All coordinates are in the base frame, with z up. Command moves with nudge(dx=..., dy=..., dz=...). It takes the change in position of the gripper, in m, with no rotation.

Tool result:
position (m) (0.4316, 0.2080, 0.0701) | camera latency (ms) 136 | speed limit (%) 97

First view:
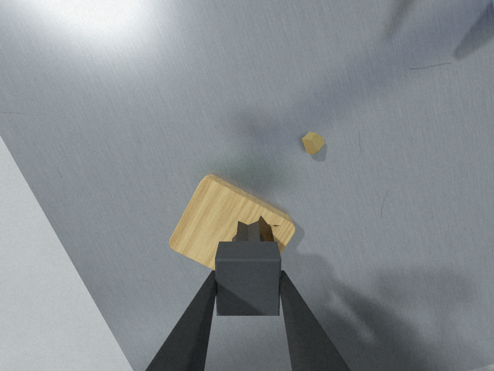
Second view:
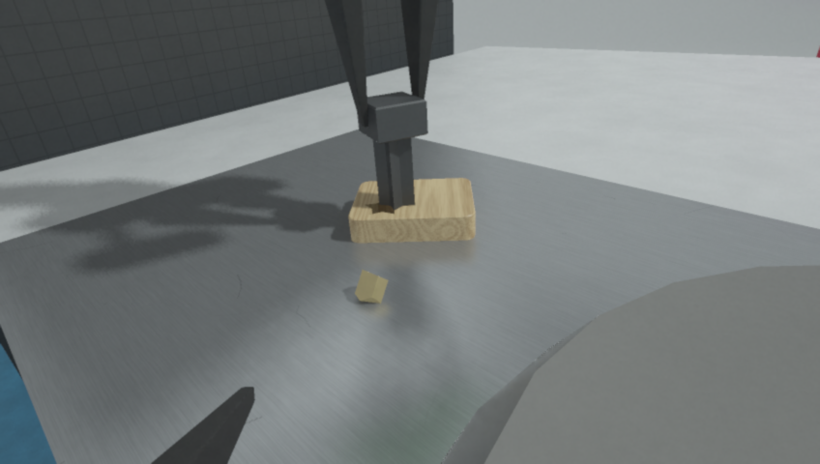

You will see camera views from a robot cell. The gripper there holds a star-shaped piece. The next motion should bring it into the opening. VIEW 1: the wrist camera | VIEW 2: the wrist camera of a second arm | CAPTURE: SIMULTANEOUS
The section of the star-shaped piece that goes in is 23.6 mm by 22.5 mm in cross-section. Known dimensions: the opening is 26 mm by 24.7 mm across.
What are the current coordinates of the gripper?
(0.4316, 0.2080, 0.0701)
